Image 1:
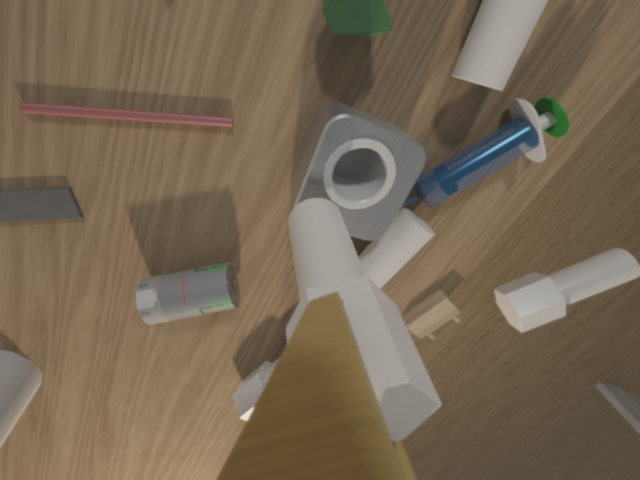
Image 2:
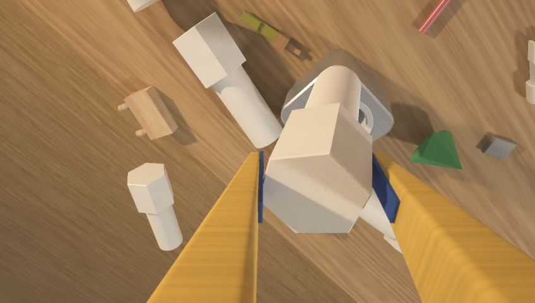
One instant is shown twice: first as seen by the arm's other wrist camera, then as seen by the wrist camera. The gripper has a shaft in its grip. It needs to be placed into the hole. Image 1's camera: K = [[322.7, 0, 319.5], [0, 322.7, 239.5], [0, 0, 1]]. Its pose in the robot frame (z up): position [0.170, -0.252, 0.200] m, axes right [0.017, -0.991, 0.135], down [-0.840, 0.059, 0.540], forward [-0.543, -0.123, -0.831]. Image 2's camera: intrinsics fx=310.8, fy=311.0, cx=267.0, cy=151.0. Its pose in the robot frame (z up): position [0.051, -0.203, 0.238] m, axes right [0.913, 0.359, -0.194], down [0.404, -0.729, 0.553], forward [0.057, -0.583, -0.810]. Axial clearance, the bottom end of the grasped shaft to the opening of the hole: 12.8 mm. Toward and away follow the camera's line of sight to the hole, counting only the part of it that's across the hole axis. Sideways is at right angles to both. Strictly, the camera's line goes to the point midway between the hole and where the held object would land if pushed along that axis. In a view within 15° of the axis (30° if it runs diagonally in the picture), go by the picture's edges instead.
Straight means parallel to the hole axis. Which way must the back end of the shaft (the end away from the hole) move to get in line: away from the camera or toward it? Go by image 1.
Toward it
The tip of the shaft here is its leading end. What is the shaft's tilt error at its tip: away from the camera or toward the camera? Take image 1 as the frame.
The tip is off by 5° toward the camera.
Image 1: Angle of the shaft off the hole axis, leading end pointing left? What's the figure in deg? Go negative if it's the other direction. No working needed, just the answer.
0
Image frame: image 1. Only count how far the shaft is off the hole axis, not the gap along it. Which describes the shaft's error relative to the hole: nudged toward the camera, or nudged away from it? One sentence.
It's nudged away from the camera.
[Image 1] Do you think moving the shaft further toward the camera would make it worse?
No
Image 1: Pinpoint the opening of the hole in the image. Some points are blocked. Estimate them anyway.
[360, 176]
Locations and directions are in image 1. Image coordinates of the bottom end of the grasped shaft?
[314, 221]
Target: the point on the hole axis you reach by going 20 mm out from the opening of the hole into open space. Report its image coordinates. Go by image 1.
[370, 191]
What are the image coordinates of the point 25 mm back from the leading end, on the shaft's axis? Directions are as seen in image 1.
[323, 250]
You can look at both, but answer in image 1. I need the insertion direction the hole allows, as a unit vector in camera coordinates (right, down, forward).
[-0.14, -0.54, 0.83]
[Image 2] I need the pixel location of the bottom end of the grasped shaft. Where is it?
[337, 88]
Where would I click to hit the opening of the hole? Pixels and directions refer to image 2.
[343, 123]
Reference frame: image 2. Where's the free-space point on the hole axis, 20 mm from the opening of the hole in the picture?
[343, 138]
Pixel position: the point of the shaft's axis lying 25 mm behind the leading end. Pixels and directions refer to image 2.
[333, 105]
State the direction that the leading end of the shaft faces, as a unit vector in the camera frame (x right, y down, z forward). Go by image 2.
[0.27, -0.55, 0.79]
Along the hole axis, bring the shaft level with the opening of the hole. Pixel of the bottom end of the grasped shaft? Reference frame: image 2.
[337, 80]
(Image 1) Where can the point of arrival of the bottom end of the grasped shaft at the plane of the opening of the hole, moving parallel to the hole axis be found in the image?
[312, 210]
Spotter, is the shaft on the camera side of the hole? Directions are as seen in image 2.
Yes
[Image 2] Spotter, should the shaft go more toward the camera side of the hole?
No
